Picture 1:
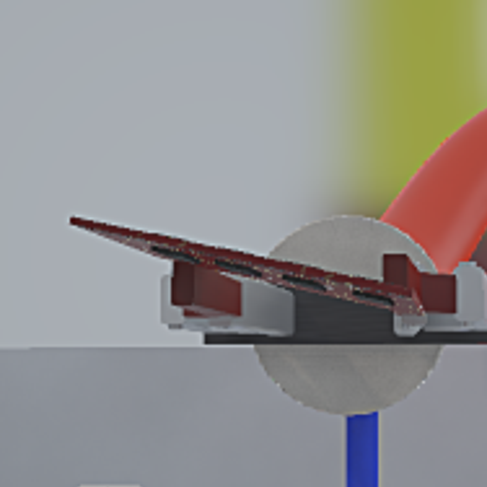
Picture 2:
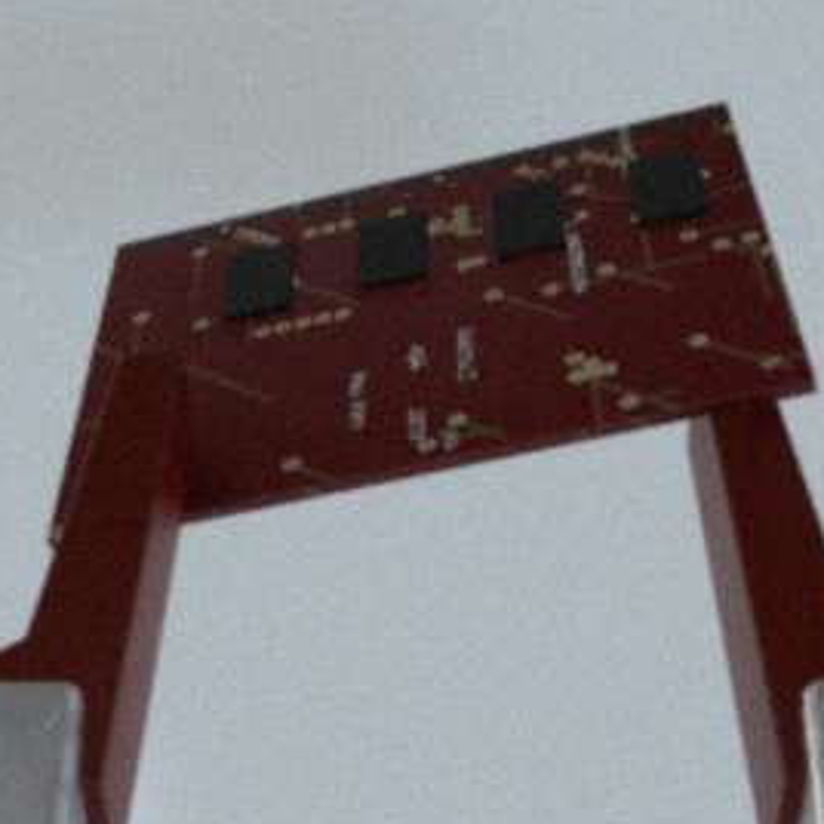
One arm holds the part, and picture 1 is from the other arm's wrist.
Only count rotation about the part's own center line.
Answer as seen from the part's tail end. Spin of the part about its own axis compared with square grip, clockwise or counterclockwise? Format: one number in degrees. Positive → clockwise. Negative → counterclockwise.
-13.7
